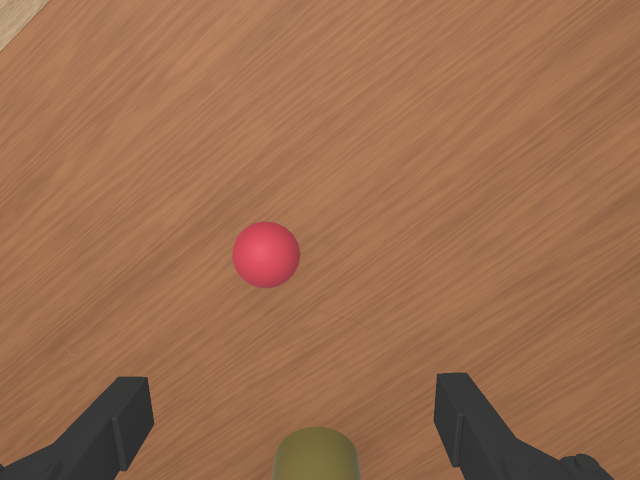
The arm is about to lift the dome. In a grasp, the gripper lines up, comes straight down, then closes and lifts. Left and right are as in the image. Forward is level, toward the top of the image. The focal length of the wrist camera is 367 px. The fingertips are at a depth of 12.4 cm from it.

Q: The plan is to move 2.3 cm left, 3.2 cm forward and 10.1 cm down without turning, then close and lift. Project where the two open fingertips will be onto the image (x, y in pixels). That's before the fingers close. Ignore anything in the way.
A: [181, 236] and [346, 234]

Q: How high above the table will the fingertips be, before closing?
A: 1.3 cm

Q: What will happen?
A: It slips out of the fingers as they lift.
